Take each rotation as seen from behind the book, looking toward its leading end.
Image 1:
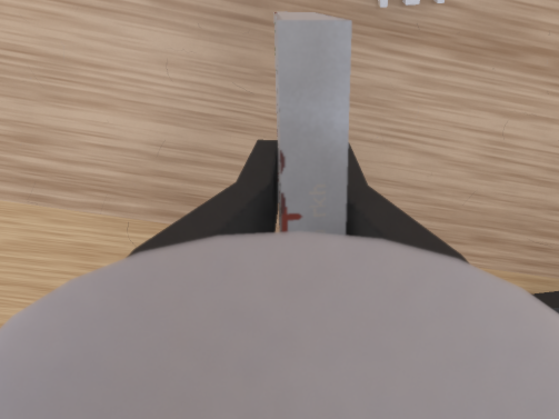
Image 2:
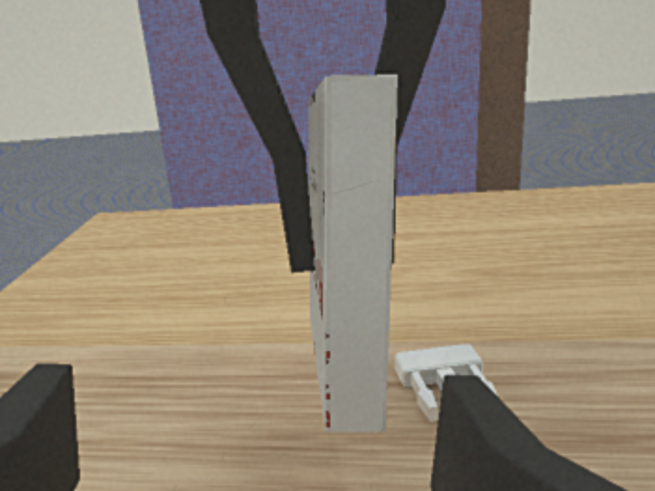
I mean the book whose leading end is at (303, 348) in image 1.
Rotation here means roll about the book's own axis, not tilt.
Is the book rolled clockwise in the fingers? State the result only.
no

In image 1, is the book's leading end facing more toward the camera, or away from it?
away

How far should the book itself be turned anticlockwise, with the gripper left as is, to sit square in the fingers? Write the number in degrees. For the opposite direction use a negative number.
-5
